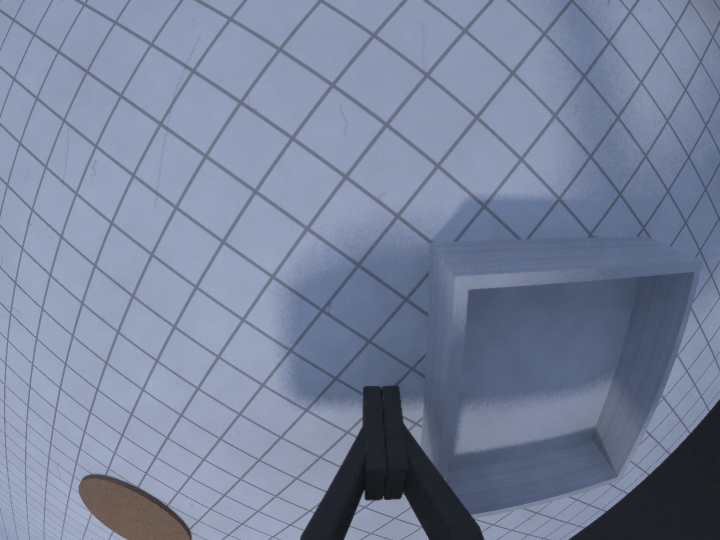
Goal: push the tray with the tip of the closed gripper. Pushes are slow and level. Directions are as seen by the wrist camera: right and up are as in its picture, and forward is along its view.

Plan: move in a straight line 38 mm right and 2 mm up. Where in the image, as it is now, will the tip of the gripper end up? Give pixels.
[475, 397]

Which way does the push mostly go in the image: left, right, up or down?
right

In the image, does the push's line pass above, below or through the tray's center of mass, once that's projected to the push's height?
Through it

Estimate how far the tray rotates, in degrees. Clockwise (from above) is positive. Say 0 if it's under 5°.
0
